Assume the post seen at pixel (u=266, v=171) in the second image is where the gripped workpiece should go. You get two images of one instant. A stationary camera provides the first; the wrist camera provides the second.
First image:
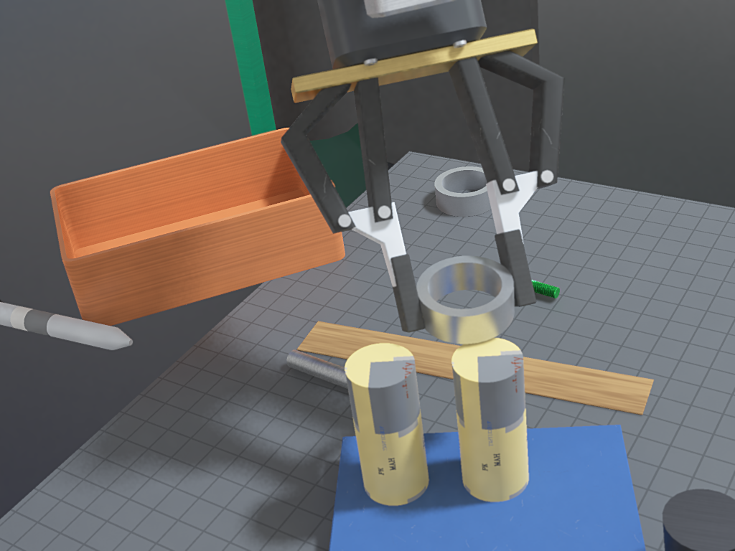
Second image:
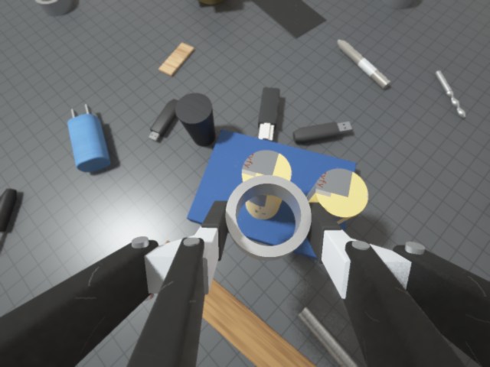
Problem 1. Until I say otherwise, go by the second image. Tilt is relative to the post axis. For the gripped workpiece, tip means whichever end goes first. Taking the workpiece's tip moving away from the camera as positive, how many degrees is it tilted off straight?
-4°
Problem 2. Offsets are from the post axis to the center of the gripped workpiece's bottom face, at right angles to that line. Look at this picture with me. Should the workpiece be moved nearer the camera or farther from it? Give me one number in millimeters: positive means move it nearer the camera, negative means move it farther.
-26.5 mm
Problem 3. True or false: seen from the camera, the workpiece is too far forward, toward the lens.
True
